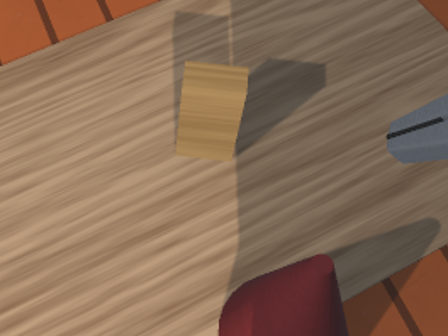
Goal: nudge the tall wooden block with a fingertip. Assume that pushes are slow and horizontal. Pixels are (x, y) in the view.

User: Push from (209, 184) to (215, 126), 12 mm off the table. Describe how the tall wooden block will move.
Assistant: It slides, and turns counterclockwise by about 65° (seen from above).
